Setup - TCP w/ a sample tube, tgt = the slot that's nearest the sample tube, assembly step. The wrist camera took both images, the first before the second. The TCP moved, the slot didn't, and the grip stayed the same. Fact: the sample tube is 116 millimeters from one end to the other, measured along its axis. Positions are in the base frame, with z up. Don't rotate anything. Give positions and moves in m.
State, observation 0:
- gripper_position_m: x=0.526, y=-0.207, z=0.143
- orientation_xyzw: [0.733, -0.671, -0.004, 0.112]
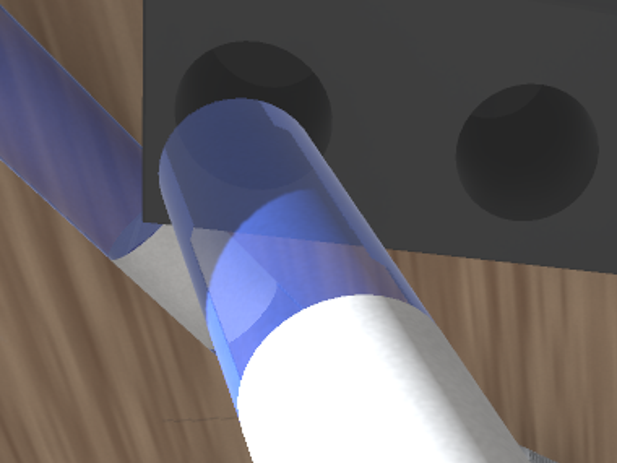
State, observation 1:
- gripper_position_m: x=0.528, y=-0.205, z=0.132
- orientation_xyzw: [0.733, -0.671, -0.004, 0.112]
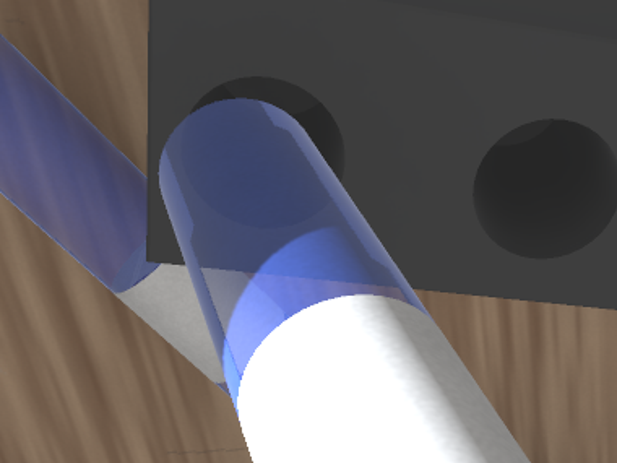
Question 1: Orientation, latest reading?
[0.733, -0.671, -0.004, 0.112]
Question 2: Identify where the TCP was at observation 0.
x=0.526, y=-0.207, z=0.143
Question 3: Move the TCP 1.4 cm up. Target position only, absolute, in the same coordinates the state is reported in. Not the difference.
x=0.528, y=-0.205, z=0.146
